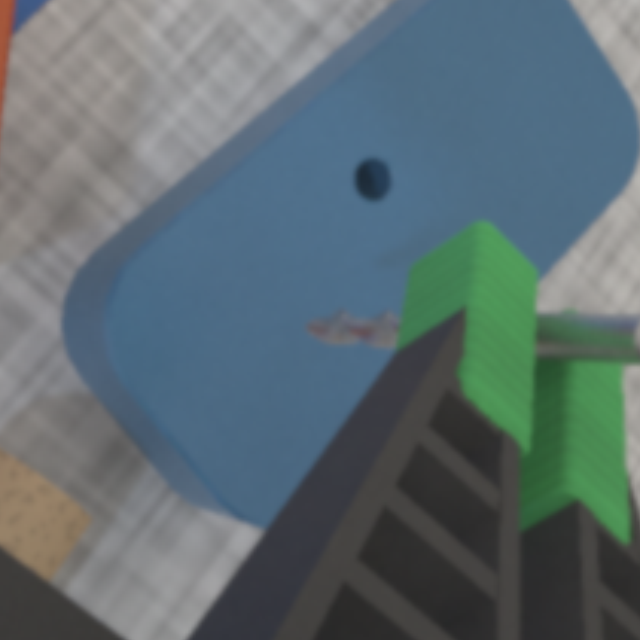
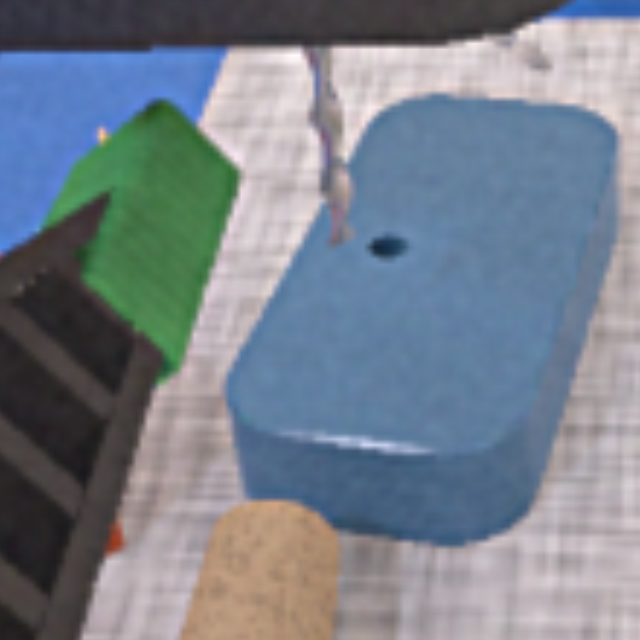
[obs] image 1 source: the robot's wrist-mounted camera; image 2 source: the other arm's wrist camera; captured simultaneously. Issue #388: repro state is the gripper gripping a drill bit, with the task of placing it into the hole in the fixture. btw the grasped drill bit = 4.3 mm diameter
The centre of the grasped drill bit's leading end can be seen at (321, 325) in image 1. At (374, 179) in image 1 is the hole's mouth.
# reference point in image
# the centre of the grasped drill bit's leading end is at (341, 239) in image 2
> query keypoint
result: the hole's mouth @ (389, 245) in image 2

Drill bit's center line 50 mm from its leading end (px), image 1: (580, 337)
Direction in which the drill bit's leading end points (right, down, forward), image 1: [-0.57, 0.13, 0.81]
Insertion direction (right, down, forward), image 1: [-0.57, 0.13, 0.81]
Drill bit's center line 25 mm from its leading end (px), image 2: (321, 77)
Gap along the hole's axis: 19.9 mm
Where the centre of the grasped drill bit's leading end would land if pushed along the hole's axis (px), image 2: (355, 355)
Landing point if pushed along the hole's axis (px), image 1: (251, 322)
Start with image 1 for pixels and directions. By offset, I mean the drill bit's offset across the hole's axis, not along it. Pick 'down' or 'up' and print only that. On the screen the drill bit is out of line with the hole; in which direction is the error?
down
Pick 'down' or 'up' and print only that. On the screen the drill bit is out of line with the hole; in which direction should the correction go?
up
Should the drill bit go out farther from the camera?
Yes
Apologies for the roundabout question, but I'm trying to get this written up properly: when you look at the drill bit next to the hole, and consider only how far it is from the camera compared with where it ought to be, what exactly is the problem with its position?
It's too close to the camera
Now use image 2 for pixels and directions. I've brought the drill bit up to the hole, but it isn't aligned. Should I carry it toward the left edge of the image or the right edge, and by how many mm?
The right edge, 6.6 mm
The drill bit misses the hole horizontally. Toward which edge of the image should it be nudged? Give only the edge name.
right
